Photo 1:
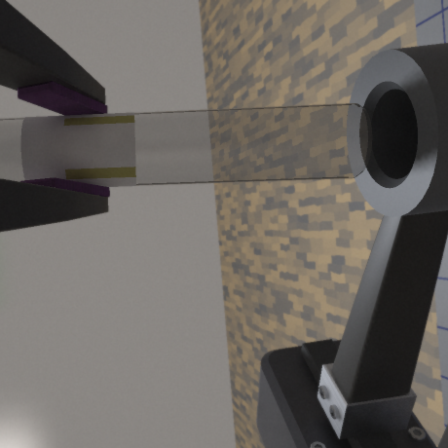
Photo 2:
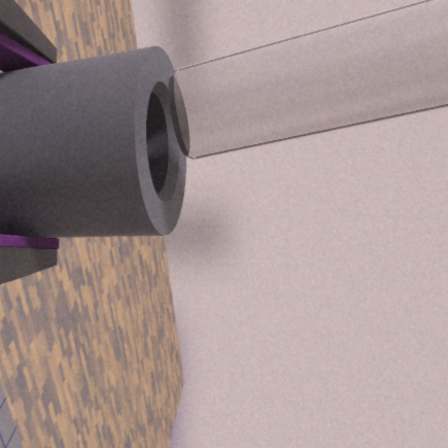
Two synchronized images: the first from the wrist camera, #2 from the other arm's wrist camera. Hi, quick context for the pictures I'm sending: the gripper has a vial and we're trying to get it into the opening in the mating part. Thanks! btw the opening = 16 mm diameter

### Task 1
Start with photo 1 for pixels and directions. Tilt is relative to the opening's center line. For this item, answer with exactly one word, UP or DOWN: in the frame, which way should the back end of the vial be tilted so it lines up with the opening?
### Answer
DOWN

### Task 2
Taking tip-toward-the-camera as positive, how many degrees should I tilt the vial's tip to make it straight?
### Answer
-6.2 degrees

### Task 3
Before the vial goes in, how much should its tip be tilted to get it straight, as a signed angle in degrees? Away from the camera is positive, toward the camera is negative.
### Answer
+6.2°

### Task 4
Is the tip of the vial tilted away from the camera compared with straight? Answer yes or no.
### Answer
no

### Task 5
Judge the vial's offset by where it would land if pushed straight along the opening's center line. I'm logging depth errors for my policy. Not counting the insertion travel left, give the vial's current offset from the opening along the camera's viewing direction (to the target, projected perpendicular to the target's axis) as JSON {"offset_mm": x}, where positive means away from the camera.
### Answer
{"offset_mm": 4.0}

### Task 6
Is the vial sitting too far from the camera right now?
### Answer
Yes

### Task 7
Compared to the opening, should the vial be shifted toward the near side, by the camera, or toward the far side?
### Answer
Toward the near side, 4.0 mm.
